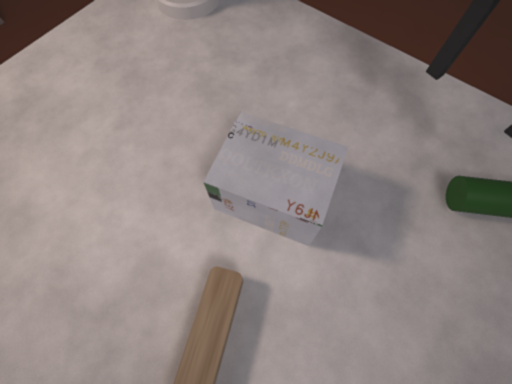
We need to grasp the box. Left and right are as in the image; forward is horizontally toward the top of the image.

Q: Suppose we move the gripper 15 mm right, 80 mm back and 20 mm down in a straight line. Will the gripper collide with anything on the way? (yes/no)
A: no
